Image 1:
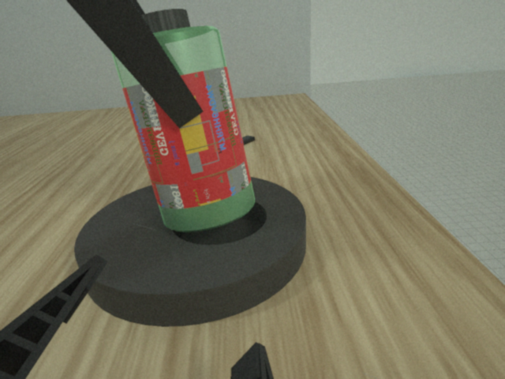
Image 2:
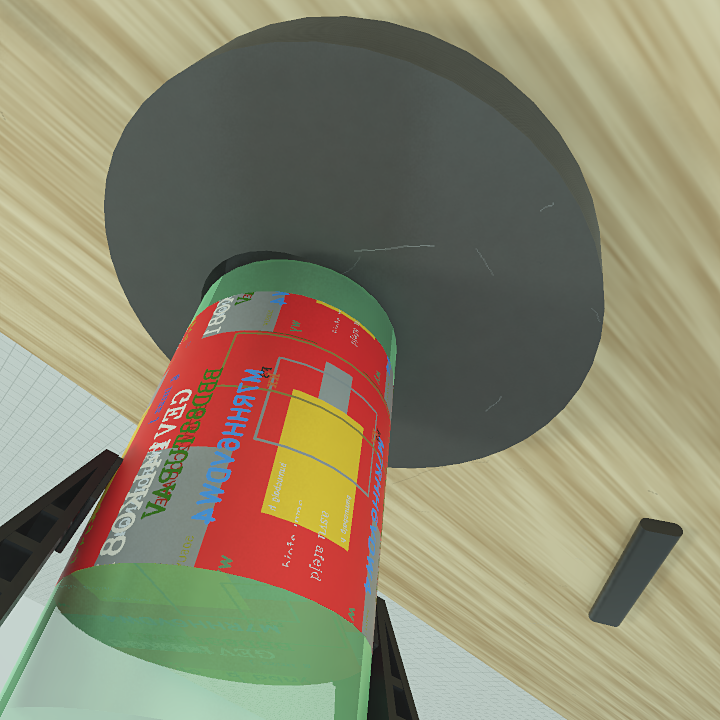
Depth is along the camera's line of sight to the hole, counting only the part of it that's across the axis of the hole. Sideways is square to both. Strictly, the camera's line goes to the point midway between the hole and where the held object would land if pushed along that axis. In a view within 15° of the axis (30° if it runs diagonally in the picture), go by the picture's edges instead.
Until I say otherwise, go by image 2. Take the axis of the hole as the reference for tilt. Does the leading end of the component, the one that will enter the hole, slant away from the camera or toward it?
away
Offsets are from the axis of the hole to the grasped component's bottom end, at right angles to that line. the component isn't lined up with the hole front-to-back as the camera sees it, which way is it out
forward, toward the camera
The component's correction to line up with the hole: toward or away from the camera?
Away
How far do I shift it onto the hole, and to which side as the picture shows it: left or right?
2.5 mm to the left
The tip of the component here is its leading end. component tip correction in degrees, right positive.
8
